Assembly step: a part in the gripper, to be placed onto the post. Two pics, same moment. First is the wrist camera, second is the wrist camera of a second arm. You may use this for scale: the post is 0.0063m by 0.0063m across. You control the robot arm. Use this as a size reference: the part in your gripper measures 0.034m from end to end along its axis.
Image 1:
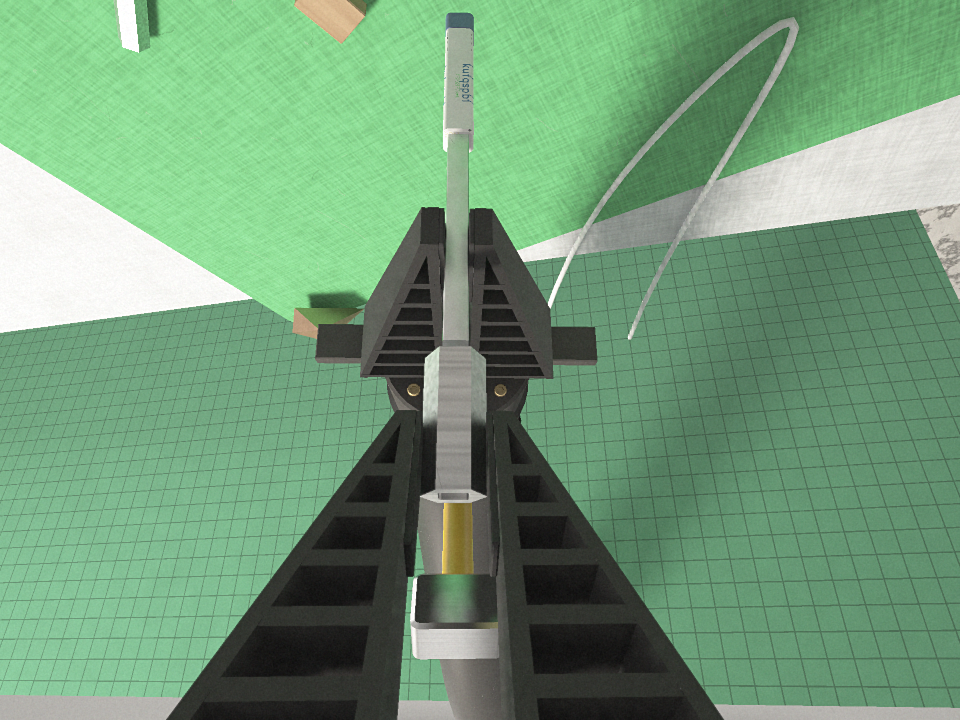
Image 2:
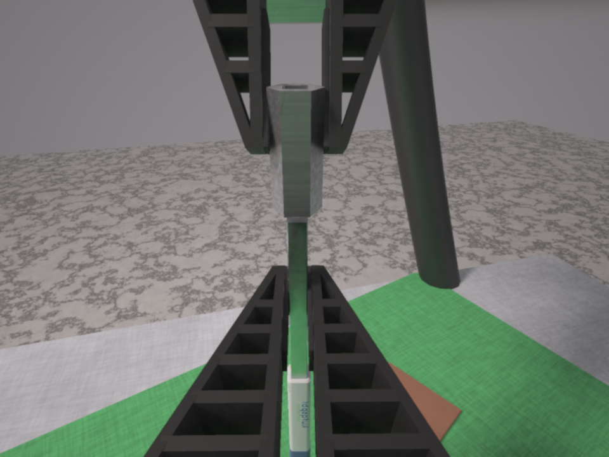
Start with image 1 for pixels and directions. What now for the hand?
It's lined up and straight, so push it straight on.
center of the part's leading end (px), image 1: [455, 357]
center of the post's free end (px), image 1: [455, 346]
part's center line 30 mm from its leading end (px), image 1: [453, 479]
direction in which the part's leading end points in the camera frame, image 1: [-0.01, -0.90, 0.44]
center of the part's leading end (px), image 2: [297, 208]
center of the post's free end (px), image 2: [297, 217]
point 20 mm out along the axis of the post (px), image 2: [296, 152]
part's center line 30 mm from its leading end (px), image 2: [295, 102]
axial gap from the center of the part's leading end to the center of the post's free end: 3.1 mm
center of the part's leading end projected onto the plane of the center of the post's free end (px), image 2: [297, 217]
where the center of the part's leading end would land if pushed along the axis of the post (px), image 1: [455, 346]
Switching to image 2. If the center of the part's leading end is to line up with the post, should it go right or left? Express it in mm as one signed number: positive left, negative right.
0.0
